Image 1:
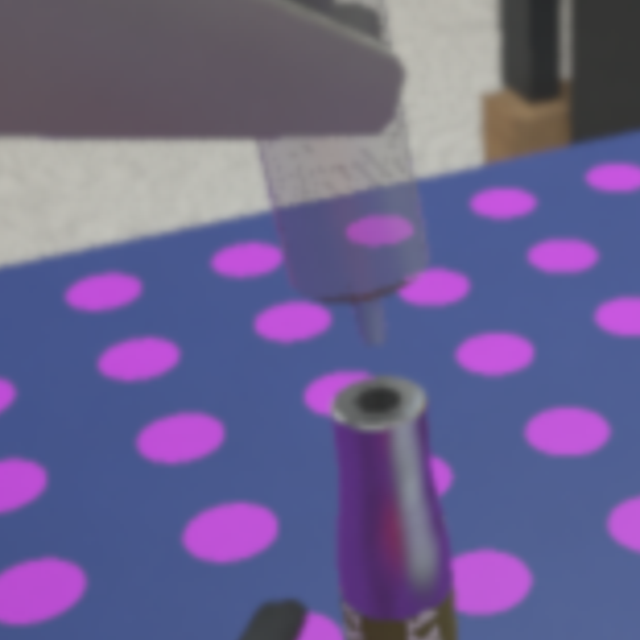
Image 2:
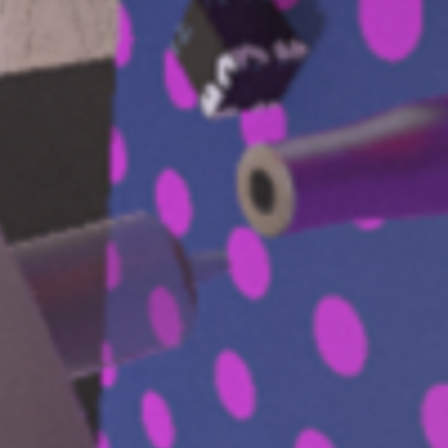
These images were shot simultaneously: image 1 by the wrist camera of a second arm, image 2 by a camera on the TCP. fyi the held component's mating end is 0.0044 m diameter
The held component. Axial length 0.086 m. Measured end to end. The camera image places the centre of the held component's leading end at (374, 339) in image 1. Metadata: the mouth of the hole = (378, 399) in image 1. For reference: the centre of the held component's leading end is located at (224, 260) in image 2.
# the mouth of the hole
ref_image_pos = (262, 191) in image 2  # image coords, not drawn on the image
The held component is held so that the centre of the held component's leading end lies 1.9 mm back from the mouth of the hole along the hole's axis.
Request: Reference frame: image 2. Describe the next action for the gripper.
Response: Swing the held component's rear end 3.0° up in the image and 4.3° away from the camera, pivoting on its tip. Shift the held component 8.2 mm up in the image and 10.1 mm towards the camera. Then push it straight in.
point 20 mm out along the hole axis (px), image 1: (364, 266)
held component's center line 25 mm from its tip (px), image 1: (340, 177)
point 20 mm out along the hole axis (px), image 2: (128, 218)
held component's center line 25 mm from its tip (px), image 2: (71, 304)
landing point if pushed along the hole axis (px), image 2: (236, 257)
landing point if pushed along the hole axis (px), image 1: (375, 350)
